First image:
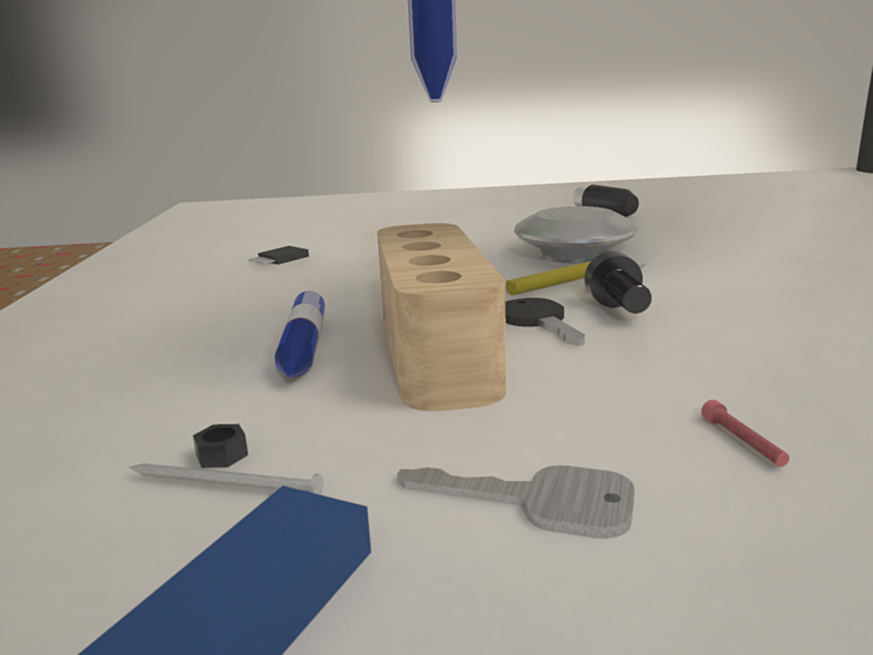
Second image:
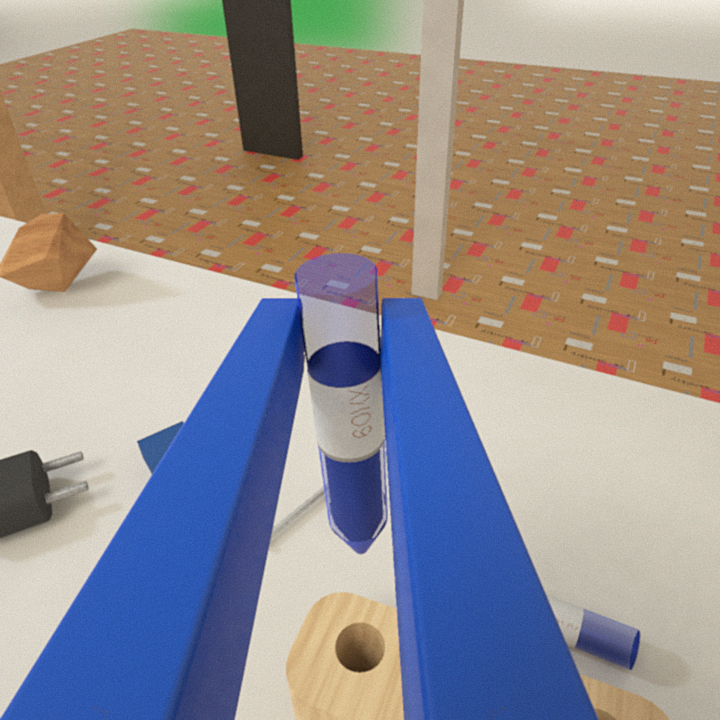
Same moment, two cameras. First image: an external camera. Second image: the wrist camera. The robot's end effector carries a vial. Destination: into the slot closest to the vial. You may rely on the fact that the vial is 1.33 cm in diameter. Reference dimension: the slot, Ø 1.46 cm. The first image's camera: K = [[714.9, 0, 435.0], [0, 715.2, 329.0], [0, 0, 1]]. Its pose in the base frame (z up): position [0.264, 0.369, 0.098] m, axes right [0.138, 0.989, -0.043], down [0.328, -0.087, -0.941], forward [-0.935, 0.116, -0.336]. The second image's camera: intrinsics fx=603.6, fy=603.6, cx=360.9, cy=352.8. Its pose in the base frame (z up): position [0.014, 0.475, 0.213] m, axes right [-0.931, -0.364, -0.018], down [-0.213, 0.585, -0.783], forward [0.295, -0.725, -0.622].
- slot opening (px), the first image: [438, 276]
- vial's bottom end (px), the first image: [435, 101]
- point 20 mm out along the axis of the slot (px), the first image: [435, 213]
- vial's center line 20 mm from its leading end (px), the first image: [432, 27]
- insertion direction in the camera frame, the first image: [0.04, 0.94, 0.34]
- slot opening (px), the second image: [360, 646]
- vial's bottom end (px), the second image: [361, 548]
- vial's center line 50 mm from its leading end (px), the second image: [346, 385]
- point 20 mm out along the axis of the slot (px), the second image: [358, 611]
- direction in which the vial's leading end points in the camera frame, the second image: [0.05, 0.79, 0.61]
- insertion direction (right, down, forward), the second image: [0.02, 0.78, 0.62]
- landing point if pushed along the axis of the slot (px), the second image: [364, 654]
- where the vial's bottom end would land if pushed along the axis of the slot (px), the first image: [442, 274]
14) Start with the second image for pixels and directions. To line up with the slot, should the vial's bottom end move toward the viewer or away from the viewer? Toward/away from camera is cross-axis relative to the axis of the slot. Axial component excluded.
away
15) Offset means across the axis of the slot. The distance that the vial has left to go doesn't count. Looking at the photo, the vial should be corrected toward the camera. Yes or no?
No
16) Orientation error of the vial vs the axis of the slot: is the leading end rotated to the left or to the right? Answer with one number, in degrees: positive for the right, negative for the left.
2.0
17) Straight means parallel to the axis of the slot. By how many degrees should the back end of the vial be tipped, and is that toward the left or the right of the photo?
2.0°, toward the right.
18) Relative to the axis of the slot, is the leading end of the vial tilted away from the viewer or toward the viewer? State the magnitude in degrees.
toward, 1.1°
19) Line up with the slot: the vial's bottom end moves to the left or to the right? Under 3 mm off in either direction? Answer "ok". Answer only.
ok
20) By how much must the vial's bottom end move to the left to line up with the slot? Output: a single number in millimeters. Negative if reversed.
1
